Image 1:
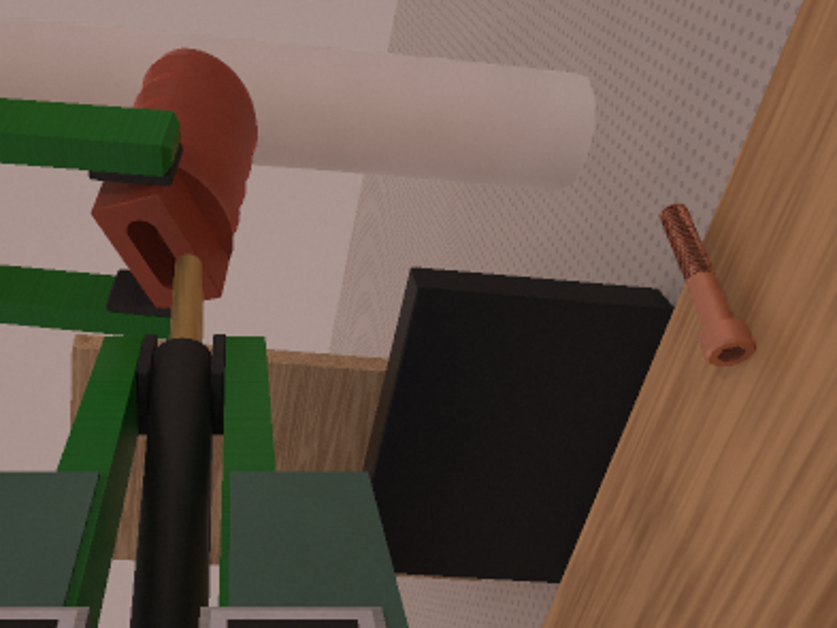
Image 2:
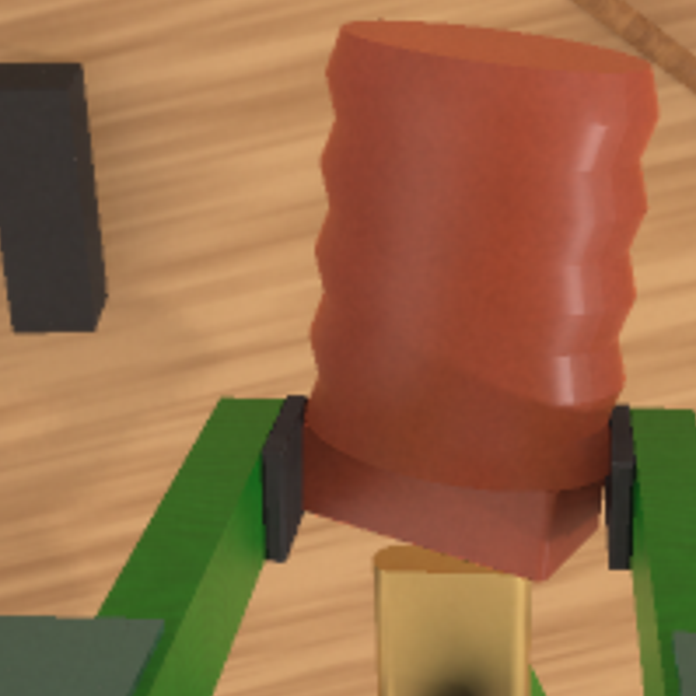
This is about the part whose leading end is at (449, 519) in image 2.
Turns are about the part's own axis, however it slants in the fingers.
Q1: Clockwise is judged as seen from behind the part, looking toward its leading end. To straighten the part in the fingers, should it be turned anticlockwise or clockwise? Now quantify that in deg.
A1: anticlockwise, 23.2 deg
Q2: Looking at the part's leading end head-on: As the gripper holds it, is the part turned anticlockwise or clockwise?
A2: anticlockwise
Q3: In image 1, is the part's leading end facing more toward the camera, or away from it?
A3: toward
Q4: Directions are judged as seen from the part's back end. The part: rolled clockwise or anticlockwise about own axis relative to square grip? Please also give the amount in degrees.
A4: clockwise, 23.2 deg
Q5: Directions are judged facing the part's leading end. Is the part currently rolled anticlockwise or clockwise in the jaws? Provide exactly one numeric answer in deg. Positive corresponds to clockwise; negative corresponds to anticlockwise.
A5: -23.2
